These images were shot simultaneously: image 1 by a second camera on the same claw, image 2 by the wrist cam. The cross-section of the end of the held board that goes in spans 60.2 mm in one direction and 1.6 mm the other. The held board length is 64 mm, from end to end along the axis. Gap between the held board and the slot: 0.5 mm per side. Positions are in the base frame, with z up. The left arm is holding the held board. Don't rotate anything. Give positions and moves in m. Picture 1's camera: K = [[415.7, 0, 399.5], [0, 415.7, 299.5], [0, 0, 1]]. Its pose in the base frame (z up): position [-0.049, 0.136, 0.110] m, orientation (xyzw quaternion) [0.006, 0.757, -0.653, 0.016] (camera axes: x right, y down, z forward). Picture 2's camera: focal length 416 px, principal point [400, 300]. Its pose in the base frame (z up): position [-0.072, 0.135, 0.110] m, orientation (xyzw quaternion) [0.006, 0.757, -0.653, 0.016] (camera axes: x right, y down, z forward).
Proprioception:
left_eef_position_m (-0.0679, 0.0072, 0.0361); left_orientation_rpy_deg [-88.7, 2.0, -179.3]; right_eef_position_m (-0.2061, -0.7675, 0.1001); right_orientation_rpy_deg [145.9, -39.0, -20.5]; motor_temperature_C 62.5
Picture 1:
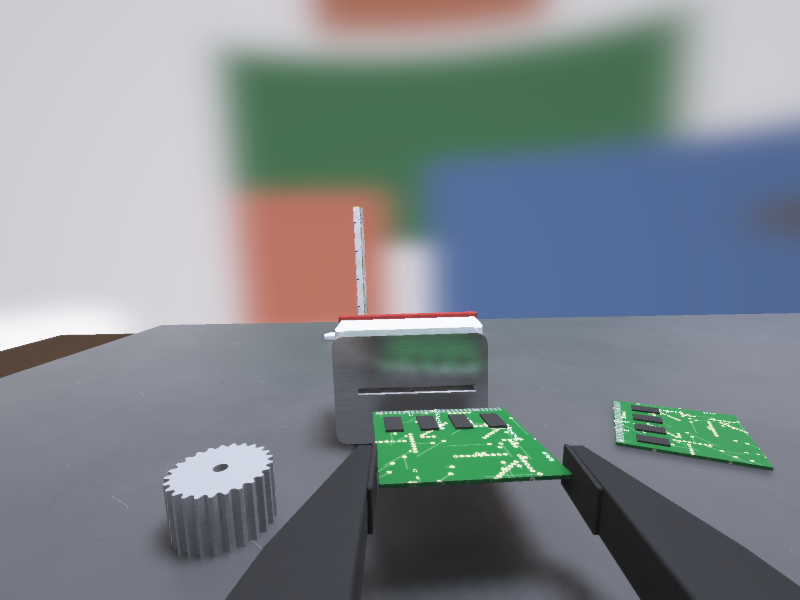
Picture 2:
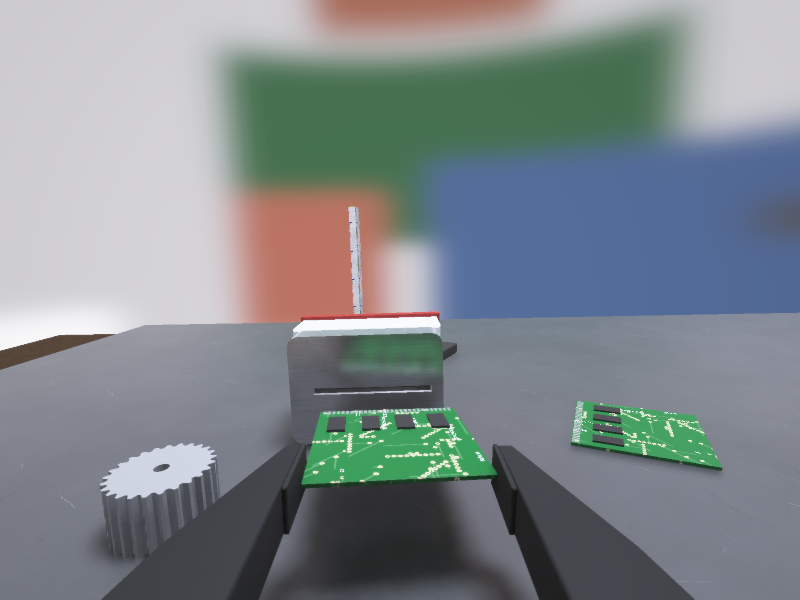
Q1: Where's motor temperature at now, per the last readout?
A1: 62.5 C
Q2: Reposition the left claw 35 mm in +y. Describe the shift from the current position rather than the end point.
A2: (0.0000, 0.0350, 0.0000)
